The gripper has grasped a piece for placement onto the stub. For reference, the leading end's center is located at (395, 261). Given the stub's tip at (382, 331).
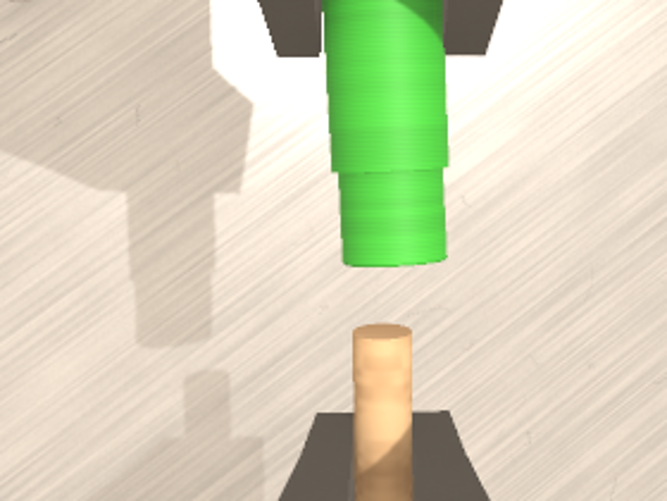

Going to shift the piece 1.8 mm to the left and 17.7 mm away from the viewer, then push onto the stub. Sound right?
Not yet. Swing the piece's rear end 2° to the right and 7° toward the viewer, pivoting on its leading end. Then make that move, and guide it straight on.

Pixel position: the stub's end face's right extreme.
(411, 331)

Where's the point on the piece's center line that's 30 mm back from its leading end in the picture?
(383, 27)

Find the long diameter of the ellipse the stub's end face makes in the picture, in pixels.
59 px

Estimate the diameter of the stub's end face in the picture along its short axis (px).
16 px

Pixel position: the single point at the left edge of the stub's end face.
(352, 331)

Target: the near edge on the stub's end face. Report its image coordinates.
(382, 339)

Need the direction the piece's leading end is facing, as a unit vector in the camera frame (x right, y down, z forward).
[0.05, 1.00, -0.01]

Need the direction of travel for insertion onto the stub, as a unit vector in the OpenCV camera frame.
[0.01, 0.99, 0.11]

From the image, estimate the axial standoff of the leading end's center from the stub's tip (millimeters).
14.0 mm

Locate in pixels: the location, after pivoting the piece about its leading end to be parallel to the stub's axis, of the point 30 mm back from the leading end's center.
(393, 25)

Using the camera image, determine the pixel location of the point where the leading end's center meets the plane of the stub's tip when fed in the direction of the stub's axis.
(395, 368)
